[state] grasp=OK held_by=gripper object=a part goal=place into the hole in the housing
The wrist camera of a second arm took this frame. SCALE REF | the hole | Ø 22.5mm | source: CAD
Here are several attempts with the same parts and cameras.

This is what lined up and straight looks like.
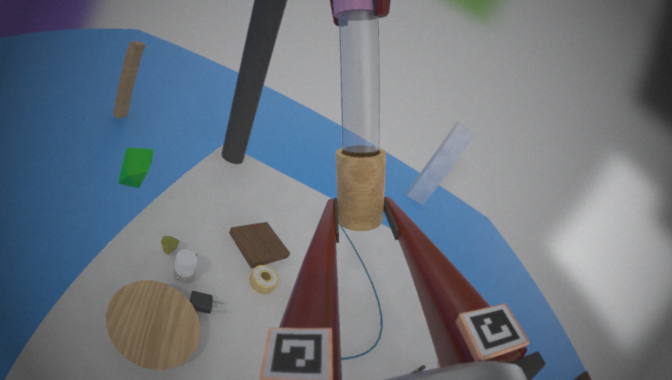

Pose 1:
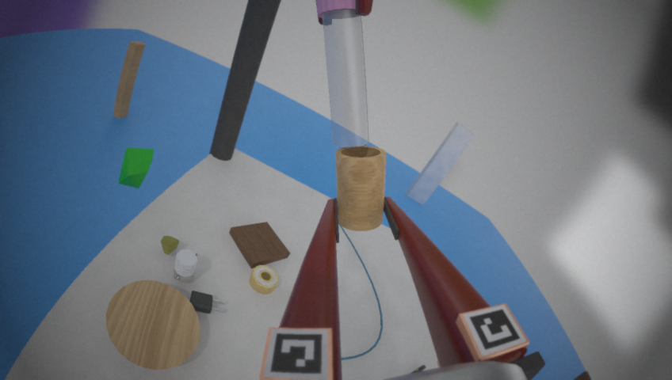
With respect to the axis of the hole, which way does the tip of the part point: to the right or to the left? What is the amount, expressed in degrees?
Right, 3°
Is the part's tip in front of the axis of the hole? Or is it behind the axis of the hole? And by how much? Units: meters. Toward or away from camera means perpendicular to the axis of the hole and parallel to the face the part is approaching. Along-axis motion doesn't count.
Behind, 0.005 m
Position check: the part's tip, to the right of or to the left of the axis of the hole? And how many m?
Left, 0.005 m
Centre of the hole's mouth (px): (360, 151)

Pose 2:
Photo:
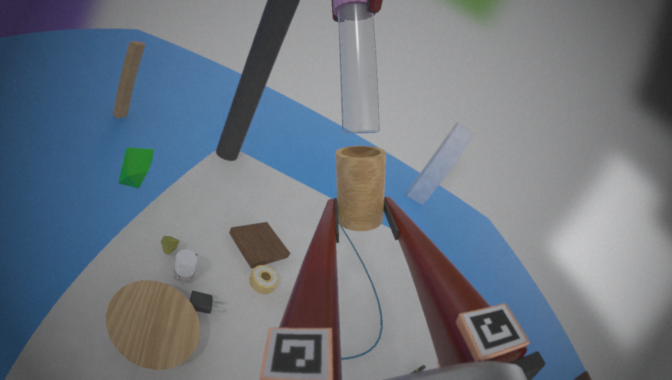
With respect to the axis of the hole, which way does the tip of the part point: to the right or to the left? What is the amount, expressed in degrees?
Right, 2°
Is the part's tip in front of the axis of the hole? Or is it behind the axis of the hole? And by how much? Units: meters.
0.000 m
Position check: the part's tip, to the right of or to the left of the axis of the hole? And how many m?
0.000 m
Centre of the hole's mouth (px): (360, 151)
